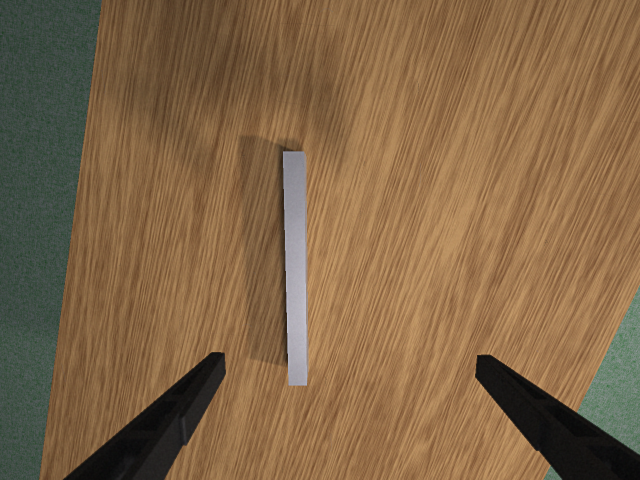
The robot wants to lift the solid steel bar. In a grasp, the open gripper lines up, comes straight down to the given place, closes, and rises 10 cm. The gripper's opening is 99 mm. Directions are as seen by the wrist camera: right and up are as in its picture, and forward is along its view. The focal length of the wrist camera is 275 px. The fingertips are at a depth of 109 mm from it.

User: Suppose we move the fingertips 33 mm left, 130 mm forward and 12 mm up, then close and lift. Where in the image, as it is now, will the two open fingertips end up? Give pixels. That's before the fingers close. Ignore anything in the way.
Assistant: (239, 282) and (352, 282)

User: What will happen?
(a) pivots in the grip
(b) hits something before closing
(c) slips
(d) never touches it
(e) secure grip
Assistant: d
